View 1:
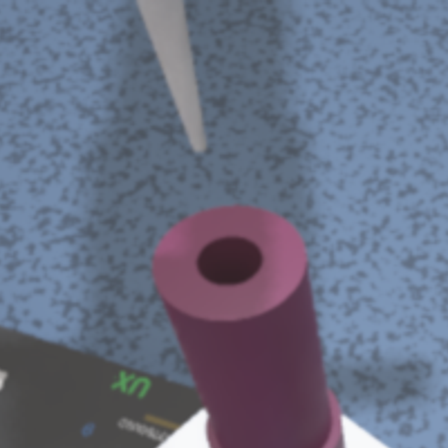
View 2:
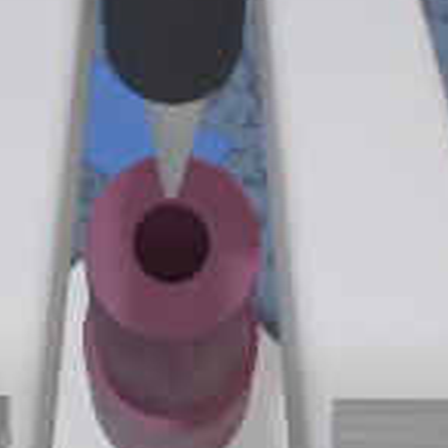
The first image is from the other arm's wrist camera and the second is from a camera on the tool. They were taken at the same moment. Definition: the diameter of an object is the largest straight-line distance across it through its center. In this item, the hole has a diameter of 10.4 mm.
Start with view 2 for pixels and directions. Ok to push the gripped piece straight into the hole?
Yes. It's lined up and straight, so slide it straight in.
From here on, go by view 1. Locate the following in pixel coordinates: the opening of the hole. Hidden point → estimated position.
[229, 260]
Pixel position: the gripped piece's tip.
[199, 147]
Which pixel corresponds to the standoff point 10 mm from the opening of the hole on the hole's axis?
[216, 210]
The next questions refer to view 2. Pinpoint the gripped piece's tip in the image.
[171, 190]
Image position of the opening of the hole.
[171, 243]
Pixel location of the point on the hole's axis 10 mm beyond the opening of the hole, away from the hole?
[171, 218]
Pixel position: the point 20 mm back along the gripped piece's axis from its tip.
[171, 130]
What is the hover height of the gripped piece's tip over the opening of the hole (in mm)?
20.9
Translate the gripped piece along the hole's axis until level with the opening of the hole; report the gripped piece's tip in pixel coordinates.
[170, 243]
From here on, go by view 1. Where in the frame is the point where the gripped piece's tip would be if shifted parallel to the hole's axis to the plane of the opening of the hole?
[230, 260]
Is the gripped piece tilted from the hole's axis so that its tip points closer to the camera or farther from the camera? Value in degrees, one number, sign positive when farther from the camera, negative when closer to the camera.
-1
